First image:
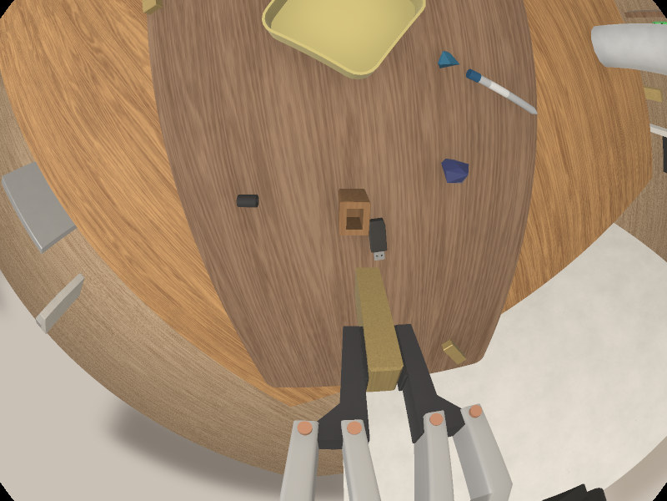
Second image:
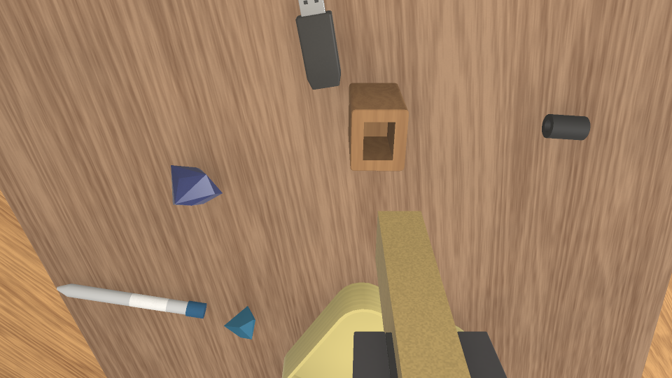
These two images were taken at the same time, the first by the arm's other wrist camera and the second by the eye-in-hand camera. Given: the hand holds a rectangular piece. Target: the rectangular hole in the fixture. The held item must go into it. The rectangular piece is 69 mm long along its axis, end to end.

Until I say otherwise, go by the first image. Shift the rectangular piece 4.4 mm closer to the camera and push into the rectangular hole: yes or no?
Yes. It's already straight, so go ahead.
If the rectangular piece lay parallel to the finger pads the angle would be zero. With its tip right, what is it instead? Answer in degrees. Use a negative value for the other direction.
0
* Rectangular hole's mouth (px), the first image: (354, 219)
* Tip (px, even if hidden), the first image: (366, 279)
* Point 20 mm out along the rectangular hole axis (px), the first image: (356, 228)
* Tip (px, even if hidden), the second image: (397, 233)
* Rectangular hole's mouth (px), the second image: (378, 141)
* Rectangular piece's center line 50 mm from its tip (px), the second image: (422, 362)
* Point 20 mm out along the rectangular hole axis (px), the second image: (382, 160)
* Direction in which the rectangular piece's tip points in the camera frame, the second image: [0.00, -0.49, 0.87]
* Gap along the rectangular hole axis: 82.0 mm
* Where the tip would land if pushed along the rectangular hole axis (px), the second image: (377, 133)
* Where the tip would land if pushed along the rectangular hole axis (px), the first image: (355, 223)
